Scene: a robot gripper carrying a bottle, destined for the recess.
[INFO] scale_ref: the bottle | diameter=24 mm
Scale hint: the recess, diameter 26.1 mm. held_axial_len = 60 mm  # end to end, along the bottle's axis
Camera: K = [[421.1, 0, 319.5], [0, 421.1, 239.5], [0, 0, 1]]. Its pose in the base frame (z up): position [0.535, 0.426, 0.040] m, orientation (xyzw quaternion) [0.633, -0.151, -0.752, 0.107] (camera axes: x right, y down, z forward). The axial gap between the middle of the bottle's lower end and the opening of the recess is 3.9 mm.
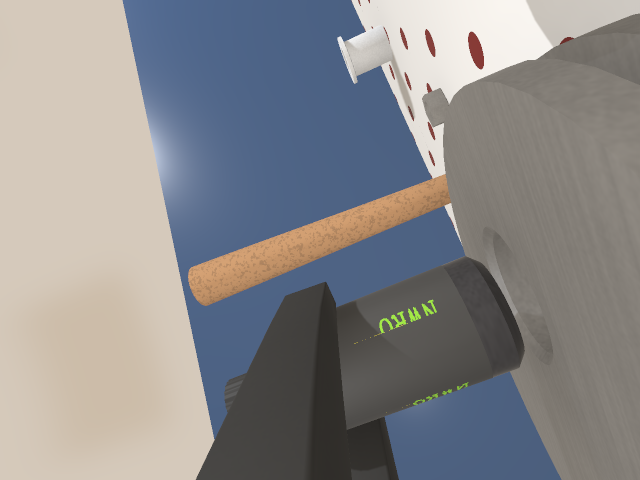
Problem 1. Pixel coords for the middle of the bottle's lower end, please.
(498, 306)
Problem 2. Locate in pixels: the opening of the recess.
(513, 293)
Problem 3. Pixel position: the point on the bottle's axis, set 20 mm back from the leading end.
(406, 342)
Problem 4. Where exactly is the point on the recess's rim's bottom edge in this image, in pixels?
(543, 356)
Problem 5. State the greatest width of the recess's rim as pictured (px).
134
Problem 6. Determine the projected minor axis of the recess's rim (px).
28
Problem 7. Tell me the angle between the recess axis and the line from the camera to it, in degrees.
78
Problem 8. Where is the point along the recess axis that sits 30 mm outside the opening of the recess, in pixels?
(375, 341)
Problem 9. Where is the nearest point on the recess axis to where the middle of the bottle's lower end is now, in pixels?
(494, 300)
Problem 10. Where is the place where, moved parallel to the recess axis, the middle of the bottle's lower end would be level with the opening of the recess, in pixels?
(518, 300)
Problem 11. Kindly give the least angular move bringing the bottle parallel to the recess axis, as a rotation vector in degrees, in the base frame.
[-2, -1, 0]
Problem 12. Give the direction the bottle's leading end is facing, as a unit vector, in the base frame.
[-0.01, 0.03, -1.00]
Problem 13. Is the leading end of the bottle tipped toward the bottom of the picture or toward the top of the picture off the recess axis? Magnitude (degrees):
2° up
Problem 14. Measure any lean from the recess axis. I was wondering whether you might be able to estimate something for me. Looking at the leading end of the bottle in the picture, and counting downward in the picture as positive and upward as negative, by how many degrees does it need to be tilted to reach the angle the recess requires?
+2°
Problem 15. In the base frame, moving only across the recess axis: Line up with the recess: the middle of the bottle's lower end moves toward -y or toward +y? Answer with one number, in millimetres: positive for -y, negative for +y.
-1.3
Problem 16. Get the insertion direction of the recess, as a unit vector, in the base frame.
[0.00, 0.00, -1.00]
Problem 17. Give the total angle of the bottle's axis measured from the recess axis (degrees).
2
